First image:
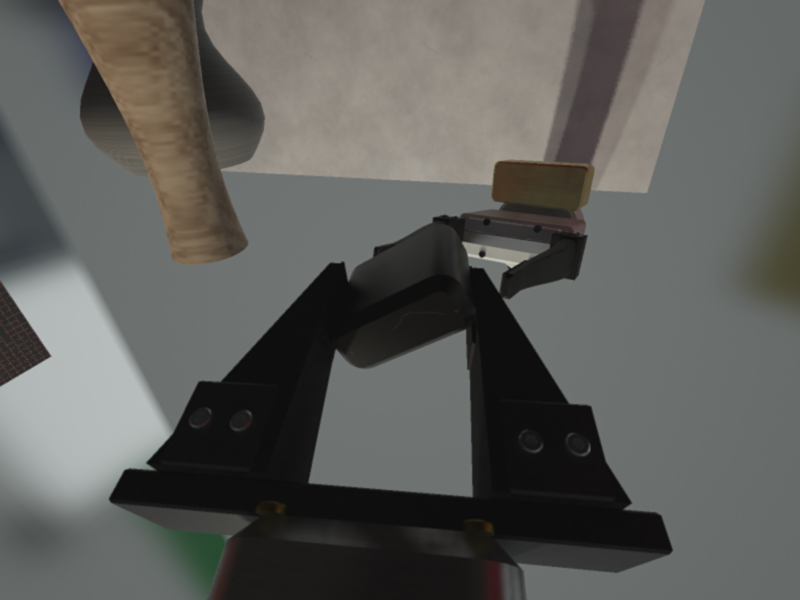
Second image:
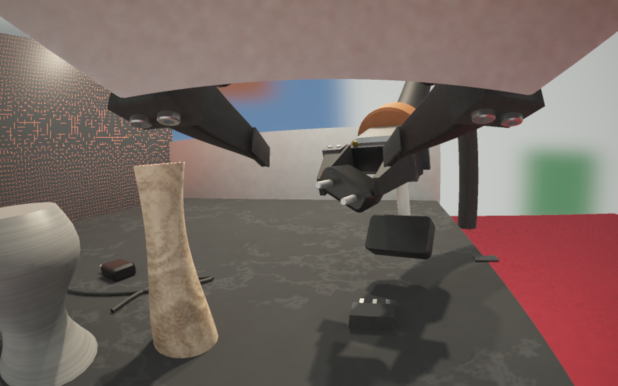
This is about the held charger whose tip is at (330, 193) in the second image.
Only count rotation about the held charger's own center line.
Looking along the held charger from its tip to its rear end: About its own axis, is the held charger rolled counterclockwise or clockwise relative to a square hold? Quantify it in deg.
31 degrees clockwise
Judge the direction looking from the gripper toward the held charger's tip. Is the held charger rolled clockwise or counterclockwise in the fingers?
Counterclockwise
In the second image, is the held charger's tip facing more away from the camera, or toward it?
Toward
